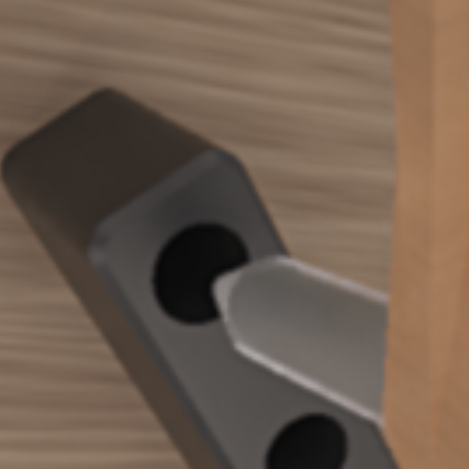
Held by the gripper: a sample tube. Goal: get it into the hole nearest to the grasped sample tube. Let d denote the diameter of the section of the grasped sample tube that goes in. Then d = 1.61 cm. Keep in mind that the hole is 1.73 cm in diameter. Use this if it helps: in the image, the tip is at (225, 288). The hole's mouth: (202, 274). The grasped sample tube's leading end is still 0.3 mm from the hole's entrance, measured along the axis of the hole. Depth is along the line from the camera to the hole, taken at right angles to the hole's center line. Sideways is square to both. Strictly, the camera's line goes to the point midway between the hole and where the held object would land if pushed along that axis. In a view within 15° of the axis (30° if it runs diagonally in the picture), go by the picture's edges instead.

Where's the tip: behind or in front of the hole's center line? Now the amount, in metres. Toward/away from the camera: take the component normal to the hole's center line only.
Behind, 0.005 m
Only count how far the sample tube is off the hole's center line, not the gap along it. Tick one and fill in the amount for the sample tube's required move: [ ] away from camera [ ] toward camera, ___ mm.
Toward camera, 5 mm
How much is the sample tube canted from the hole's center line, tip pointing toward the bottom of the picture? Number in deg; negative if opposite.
7.0
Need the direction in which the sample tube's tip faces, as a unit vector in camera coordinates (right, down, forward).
[-0.54, -0.30, 0.78]
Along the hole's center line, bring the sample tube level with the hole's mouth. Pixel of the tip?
(224, 287)
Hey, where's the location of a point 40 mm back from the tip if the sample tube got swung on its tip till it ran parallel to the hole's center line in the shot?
(348, 381)
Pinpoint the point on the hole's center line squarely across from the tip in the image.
(202, 275)
